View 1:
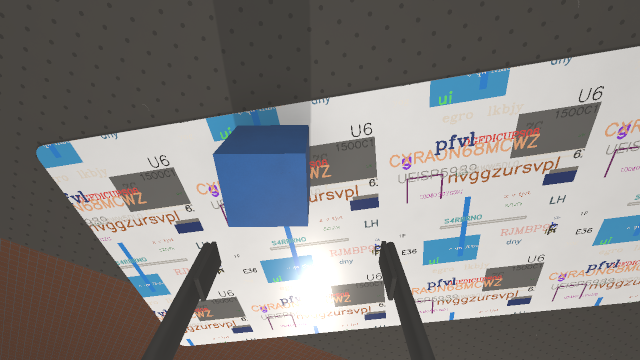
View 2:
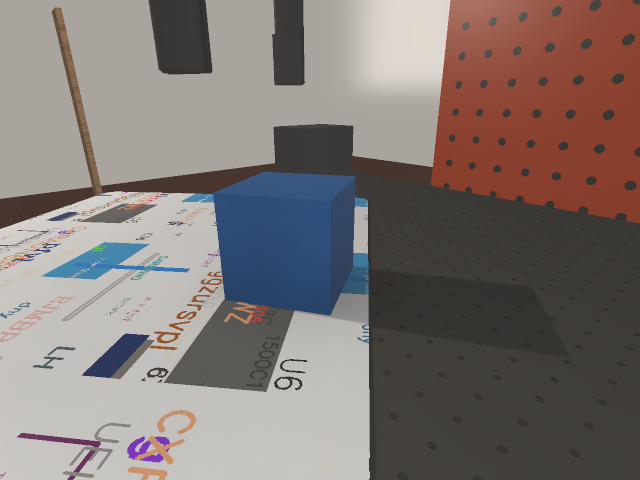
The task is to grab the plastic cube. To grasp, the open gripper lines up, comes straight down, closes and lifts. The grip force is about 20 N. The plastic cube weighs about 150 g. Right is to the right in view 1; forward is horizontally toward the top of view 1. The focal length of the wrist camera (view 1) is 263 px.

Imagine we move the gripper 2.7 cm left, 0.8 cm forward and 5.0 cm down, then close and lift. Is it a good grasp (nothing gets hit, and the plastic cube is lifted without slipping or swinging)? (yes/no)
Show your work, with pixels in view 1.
Open fingertips: (200, 187) and (324, 186)
Their height above the table: 5.1 cm
Way in: clear.
The fingers overlap it by 0.4 cm from their tips.
Width at the pads: 5.4 cm
Once gripped, the pads press on it head-on.
Weight: about 150 g
Center of mass: (270, 173), 0.2 cm horizontally from the middle of where it's gripped
The pads can hold that.
Answer: yes

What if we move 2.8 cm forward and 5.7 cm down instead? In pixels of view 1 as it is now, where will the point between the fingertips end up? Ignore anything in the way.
(304, 153)

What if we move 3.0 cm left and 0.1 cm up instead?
(238, 252)

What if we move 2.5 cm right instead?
(348, 251)
